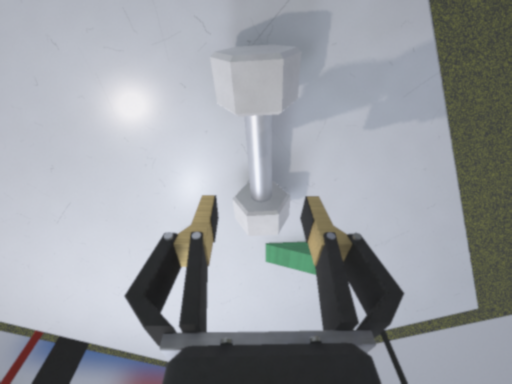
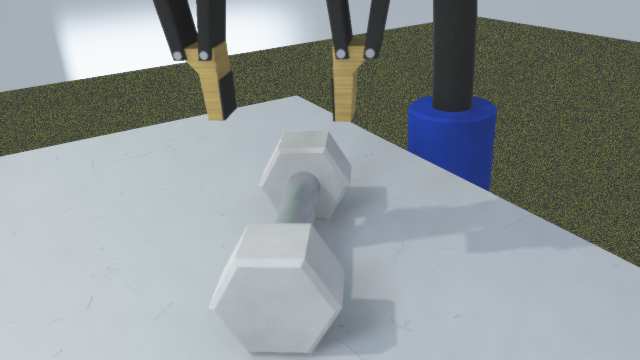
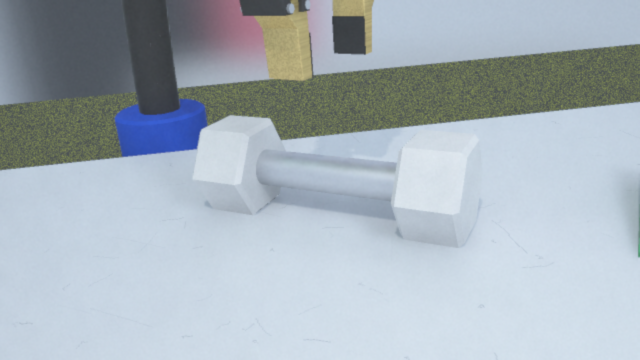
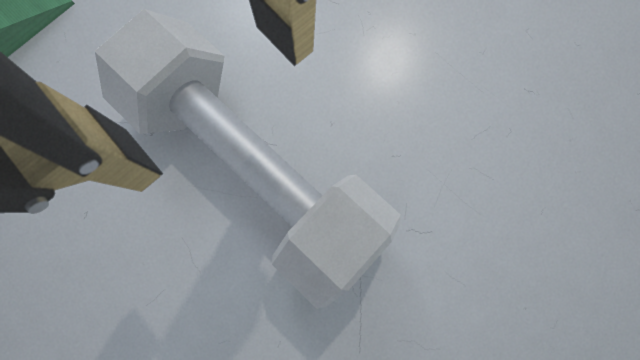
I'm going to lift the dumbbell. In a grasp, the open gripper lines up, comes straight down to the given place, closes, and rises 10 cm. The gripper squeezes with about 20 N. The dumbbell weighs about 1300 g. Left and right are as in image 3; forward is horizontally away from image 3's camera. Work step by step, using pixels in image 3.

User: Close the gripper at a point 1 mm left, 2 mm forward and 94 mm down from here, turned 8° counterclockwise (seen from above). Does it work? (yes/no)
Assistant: Open fingertips: [313, 228] and [348, 188]
Their height above the table: 6 mm
Way in: clear.
The fingers overlap it by 35 mm from their tips.
Width at the pads: 24 mm
Once gripped, the pads press on it head-on.
Weight: about 1300 g
Center of mass: [332, 174], 1 mm horizontally from the middle of where it's gripped
The pads can hold that.
Answer: yes
